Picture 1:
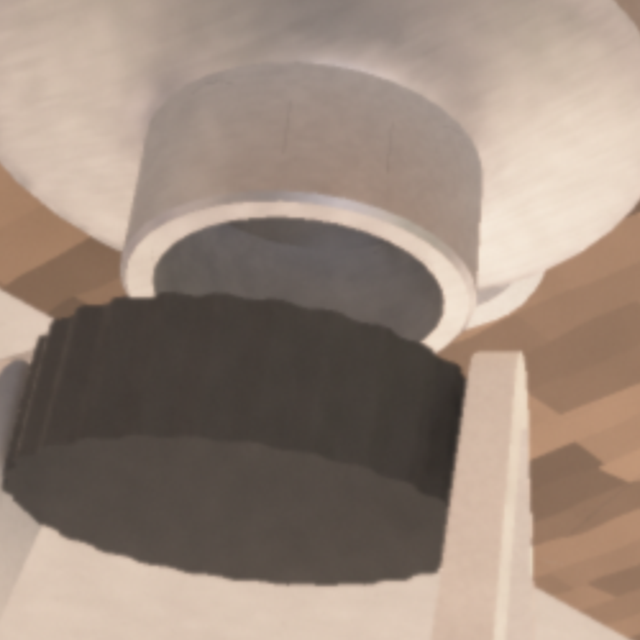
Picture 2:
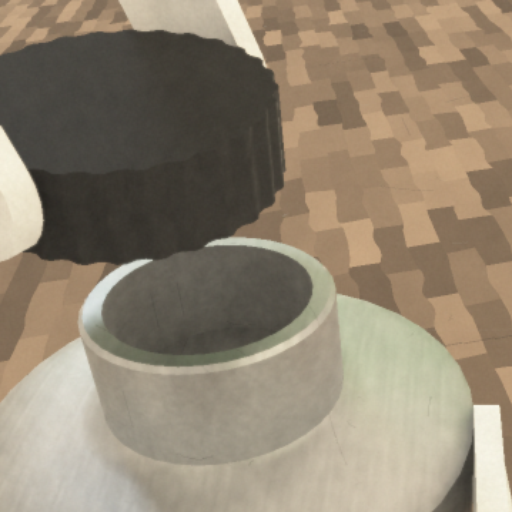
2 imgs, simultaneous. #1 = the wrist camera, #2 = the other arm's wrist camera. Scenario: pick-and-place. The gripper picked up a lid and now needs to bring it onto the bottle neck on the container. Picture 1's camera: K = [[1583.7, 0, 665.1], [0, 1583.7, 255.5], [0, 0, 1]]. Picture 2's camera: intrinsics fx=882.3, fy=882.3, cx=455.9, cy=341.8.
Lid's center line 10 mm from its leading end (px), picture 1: (250, 482)
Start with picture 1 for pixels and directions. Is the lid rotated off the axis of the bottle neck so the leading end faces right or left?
Right
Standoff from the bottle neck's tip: 18 mm
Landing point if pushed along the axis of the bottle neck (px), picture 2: (157, 278)
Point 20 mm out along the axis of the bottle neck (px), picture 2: (187, 181)
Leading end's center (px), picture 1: (267, 391)
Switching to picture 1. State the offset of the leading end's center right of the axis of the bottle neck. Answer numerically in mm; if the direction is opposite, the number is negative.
-2
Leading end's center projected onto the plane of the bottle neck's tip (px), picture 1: (286, 245)
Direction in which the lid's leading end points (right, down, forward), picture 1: [0.05, -0.88, 0.47]
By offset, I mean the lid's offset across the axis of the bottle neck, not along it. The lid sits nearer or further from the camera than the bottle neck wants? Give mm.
Nearer, 11 mm.
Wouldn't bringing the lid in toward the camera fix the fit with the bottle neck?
No
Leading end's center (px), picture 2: (134, 177)
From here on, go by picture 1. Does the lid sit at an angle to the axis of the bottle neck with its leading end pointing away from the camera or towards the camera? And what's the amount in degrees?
Towards, 6 degrees
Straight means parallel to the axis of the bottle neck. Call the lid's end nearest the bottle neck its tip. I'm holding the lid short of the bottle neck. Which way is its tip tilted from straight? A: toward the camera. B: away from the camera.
A
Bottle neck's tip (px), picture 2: (209, 294)
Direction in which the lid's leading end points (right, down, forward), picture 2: [-0.05, 0.75, 0.66]
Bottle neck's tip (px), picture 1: (300, 297)
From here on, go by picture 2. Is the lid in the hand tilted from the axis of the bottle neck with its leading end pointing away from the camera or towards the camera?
Away
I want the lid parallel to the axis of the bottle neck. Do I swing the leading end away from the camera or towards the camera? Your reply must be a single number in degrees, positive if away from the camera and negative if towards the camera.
-7
